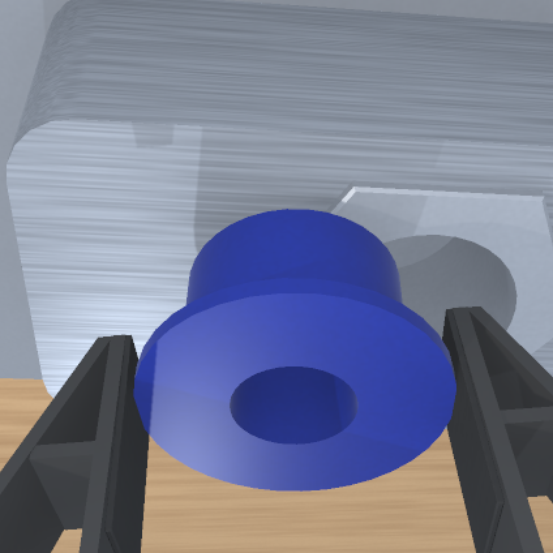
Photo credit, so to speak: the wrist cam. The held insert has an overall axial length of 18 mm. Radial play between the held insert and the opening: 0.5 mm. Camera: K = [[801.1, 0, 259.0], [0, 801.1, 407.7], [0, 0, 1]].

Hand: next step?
Swing the held insert's rear end 3.8° right and 2.3° to the near side, pivoting on its leading end. Shift the held insert 14.3 mm right and 10.1 mm to the far side. Then push it straight in.
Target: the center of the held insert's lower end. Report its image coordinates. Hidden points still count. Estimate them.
[293, 293]
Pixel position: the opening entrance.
[412, 317]
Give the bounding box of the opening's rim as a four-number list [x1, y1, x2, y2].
[310, 235, 516, 385]
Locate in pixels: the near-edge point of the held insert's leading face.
[273, 210]
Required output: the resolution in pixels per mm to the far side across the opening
5.4
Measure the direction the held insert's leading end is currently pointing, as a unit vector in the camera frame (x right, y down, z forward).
[0.03, -0.80, 0.61]
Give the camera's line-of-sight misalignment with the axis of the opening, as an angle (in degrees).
44.8°
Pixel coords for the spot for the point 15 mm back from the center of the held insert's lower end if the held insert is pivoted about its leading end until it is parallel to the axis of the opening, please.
[301, 384]
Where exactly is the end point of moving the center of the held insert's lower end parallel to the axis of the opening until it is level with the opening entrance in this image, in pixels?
[292, 279]
